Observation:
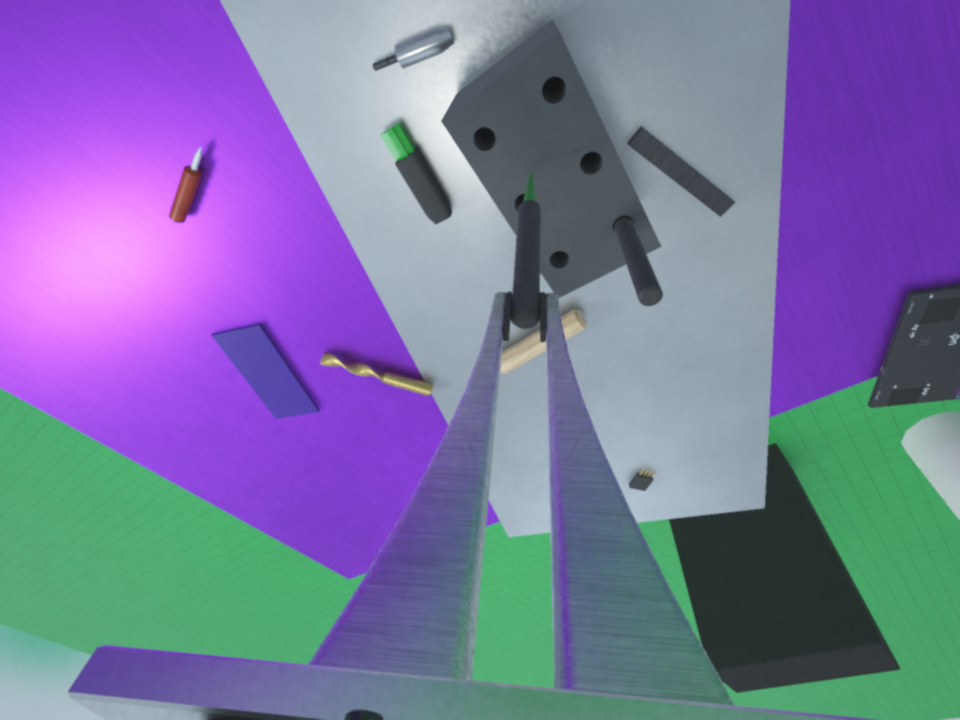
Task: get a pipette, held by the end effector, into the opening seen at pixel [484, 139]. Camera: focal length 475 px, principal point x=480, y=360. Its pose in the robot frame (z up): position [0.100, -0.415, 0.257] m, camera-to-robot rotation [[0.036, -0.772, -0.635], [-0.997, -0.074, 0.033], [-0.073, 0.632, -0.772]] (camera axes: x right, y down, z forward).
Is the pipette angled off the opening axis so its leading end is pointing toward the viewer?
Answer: yes
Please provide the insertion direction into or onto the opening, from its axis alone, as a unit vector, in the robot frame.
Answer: [0.00, 0.00, -1.00]
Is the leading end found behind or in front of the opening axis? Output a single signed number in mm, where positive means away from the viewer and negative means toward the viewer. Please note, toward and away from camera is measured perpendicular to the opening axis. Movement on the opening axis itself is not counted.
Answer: 10
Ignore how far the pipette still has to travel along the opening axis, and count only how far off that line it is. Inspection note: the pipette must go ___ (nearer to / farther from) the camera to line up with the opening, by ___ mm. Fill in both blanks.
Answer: Nearer to, 10 mm
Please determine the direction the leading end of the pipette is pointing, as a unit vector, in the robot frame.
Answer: [0.14, -0.01, -0.99]
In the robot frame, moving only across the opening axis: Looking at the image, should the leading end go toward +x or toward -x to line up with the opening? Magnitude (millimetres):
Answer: 11 mm +x
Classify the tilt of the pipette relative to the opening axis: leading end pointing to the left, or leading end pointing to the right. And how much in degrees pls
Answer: 1° right
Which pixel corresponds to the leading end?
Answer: x=531, y=173
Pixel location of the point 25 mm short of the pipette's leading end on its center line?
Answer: x=529, y=203
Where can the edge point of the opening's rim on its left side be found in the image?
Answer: x=473, y=138
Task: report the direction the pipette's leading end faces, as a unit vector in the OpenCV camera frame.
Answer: [0.09, -0.74, 0.67]
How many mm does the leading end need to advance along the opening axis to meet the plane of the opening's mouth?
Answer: Can't tell exactly when looking along the axis: about 0 to 21 mm. A side view would settle it.
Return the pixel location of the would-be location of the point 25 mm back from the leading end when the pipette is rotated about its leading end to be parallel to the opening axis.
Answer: x=531, y=194
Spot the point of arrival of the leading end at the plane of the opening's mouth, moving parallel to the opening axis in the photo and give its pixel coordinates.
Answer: x=530, y=168
